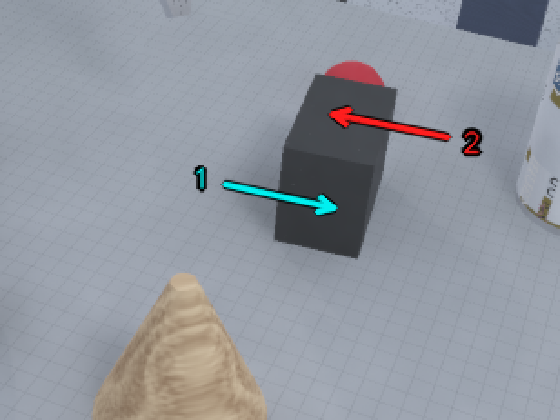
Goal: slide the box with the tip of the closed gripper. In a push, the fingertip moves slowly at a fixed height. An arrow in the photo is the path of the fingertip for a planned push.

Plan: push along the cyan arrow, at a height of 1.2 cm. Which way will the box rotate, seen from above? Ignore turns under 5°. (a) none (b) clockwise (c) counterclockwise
c
